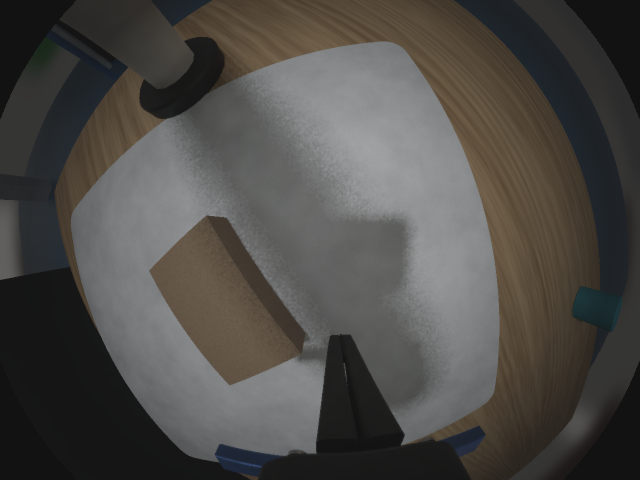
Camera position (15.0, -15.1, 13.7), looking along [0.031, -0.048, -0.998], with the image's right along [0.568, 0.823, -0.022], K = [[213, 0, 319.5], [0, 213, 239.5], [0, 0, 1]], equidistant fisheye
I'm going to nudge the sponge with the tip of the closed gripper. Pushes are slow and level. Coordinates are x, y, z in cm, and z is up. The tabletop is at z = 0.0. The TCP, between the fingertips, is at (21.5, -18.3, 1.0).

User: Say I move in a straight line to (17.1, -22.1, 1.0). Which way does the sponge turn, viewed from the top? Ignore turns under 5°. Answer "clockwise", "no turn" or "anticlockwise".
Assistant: clockwise

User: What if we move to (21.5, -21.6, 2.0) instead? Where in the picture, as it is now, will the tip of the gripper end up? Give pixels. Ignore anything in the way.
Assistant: (298, 367)
